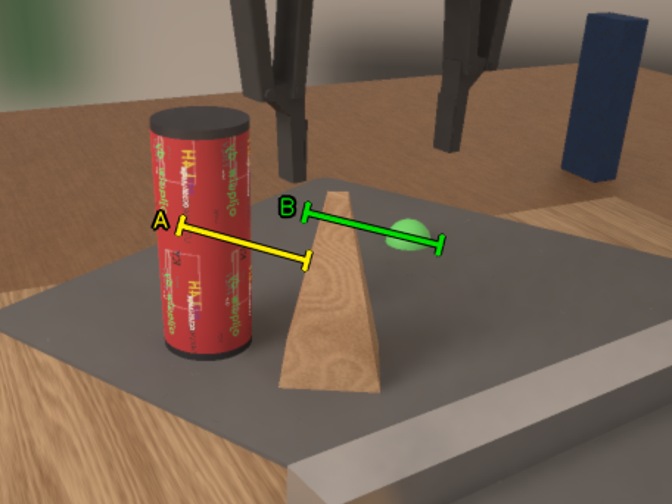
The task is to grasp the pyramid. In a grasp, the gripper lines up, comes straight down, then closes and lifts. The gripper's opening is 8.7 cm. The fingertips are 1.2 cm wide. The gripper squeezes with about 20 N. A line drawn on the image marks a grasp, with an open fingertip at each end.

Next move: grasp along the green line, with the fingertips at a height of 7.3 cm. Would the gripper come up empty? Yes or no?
Yes
